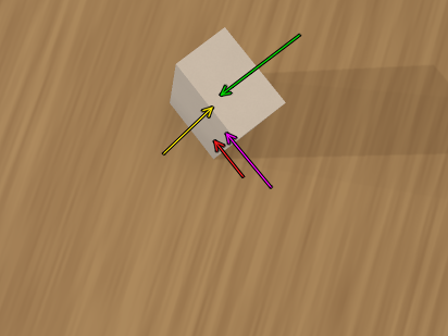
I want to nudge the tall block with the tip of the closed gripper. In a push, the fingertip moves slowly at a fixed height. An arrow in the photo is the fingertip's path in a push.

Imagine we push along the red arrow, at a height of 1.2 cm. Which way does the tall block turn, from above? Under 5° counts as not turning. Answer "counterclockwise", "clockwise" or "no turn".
clockwise
